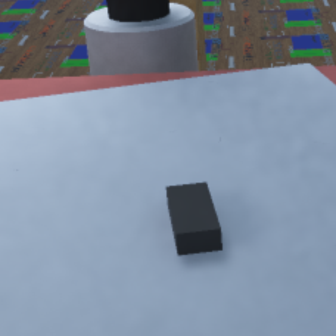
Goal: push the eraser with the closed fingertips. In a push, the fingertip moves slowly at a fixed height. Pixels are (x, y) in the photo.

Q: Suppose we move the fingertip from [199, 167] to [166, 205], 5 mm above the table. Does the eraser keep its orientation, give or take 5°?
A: No
